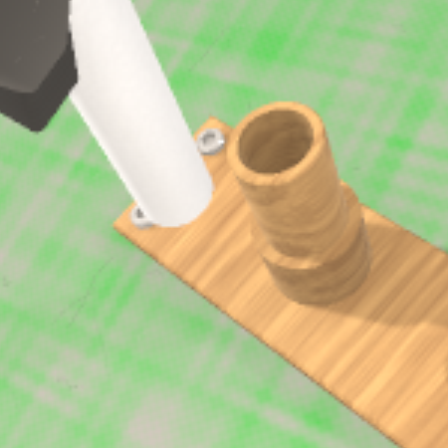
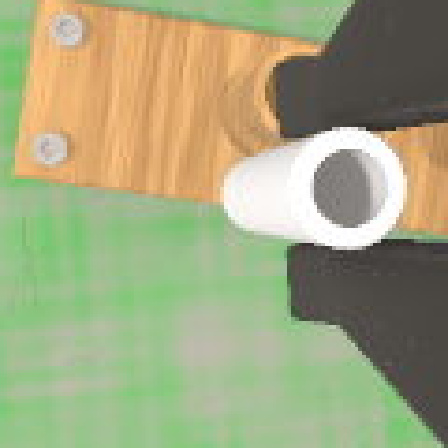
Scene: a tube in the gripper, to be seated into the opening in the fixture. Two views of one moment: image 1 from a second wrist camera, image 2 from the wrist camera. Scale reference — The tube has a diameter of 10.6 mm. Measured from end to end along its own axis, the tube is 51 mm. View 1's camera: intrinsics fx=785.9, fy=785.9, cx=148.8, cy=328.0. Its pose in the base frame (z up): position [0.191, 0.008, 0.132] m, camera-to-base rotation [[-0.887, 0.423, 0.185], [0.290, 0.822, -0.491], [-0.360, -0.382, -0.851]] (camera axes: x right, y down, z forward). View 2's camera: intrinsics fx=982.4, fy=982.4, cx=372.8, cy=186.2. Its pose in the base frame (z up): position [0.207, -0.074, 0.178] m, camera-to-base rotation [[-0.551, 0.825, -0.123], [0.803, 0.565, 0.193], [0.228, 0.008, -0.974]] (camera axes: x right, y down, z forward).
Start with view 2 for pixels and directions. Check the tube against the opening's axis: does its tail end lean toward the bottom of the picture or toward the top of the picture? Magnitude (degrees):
1 deg up
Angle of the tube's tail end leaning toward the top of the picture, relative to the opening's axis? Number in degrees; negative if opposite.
1
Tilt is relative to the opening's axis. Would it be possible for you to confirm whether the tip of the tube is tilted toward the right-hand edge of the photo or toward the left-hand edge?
It is tilted toward the left-hand edge.
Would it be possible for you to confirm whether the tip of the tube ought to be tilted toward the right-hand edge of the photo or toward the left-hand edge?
It ought to be tilted toward the right-hand edge.
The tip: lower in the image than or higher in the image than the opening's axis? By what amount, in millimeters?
14.2 mm lower
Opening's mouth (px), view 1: (274, 141)
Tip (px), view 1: (176, 193)
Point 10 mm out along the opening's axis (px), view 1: (257, 96)
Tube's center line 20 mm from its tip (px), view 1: (126, 102)
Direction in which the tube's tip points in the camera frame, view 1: [0.32, 0.39, 0.87]
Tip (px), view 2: (260, 194)
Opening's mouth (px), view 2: (303, 92)
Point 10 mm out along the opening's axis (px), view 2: (315, 86)
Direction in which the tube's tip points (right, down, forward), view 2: [-0.26, 0.02, 0.96]
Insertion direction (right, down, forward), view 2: [-0.23, -0.01, 0.97]
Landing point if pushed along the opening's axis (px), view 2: (258, 193)
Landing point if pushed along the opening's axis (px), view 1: (183, 205)
